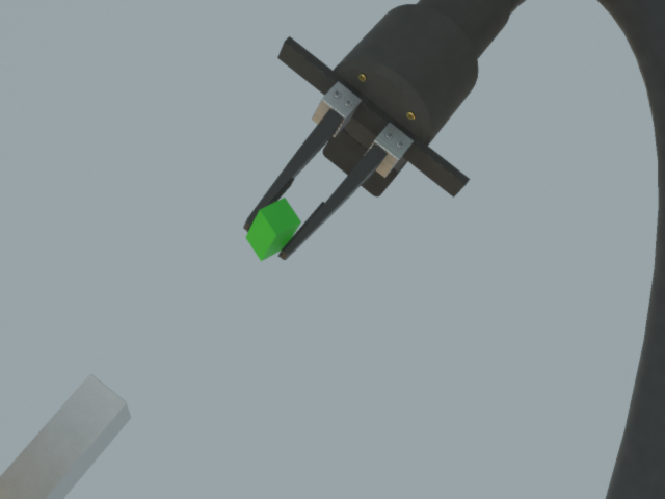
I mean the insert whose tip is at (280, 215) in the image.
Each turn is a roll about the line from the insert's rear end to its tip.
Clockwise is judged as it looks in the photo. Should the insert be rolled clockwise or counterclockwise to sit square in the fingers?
counterclockwise

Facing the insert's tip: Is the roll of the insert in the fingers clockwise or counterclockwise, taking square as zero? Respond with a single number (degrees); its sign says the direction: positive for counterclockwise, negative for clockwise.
-20
